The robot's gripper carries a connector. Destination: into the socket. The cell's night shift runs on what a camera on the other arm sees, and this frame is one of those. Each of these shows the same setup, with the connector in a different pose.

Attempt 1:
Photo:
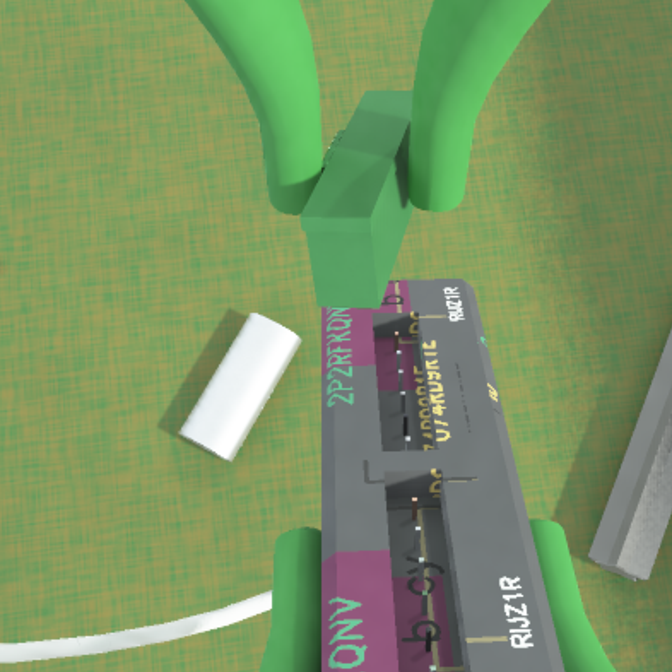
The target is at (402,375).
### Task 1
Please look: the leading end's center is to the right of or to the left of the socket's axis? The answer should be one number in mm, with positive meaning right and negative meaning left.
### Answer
-4.2
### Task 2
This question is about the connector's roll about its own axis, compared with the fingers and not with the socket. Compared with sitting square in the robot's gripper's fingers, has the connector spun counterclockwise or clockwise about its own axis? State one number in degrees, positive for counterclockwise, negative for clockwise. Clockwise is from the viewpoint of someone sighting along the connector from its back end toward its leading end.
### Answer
-14
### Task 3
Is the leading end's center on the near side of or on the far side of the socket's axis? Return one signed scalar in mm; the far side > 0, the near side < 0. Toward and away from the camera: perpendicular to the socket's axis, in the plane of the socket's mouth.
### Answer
-6.6
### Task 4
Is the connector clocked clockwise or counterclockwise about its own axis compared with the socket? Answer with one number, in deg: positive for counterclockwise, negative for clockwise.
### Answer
-14
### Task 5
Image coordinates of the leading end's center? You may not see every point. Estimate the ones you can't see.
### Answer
(376,235)

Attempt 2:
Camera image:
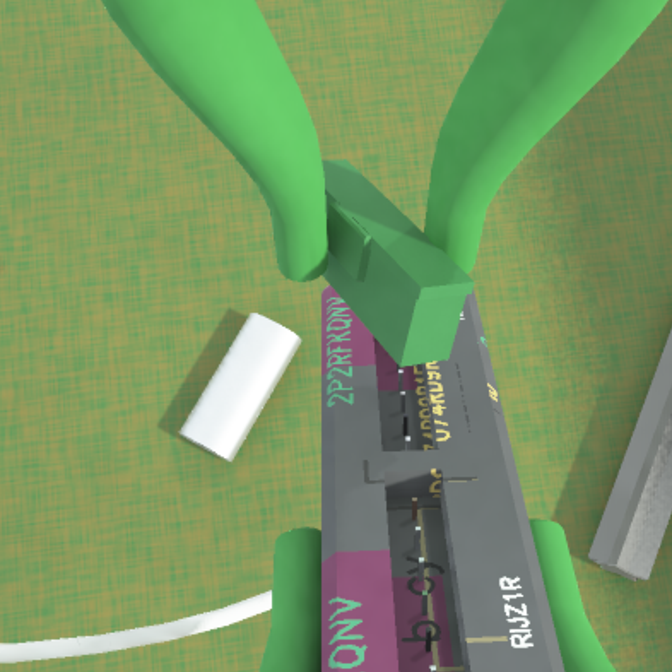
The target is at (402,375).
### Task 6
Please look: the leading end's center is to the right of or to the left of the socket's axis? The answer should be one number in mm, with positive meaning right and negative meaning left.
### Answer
-6.4
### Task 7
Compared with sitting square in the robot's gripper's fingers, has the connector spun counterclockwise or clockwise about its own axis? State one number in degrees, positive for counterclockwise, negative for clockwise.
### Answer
26
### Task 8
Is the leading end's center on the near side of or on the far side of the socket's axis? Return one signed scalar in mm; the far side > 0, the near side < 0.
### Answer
-1.7
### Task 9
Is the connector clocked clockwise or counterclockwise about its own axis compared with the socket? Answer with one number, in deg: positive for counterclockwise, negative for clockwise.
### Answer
26
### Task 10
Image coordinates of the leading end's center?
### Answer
(363,295)

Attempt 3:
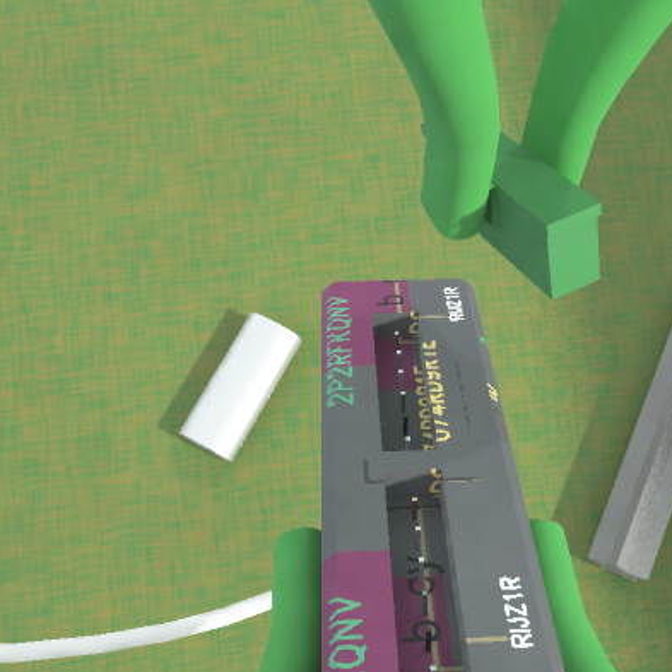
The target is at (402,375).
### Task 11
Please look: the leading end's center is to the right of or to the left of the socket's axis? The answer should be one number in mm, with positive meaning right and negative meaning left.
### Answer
17.1
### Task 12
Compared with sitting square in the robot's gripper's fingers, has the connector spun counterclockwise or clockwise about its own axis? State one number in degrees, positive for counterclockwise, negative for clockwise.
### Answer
0
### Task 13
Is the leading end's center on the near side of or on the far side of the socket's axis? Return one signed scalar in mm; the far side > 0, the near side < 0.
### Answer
10.5
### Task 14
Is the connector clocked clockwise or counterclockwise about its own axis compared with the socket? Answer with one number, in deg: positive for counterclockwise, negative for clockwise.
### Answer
22
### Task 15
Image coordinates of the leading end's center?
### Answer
(510,234)

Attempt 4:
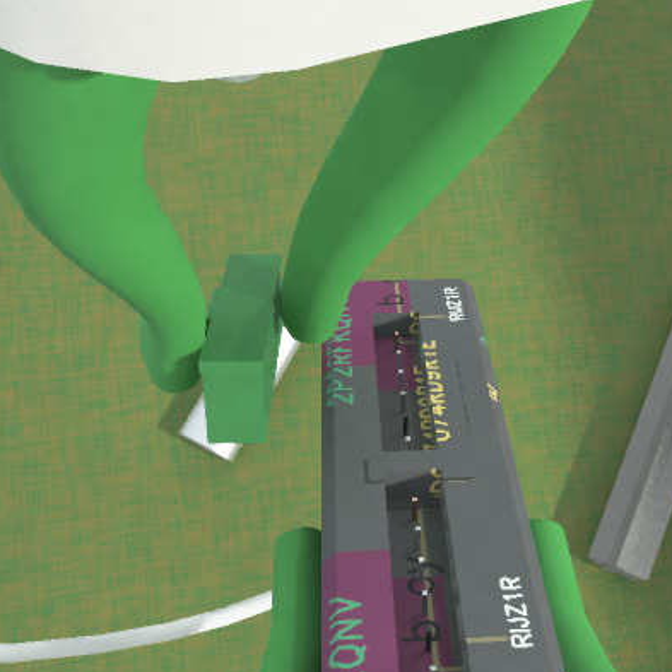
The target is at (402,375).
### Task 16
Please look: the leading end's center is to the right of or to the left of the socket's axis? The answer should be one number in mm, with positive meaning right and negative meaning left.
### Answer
-25.7
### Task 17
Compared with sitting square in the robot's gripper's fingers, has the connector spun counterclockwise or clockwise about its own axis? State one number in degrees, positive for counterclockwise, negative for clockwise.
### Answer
-26
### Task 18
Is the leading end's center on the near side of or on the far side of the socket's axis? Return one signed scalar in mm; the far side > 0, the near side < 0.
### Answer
-4.8
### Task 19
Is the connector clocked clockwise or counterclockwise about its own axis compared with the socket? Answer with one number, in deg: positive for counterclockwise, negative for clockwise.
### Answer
-1
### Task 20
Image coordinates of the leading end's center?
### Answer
(249,380)
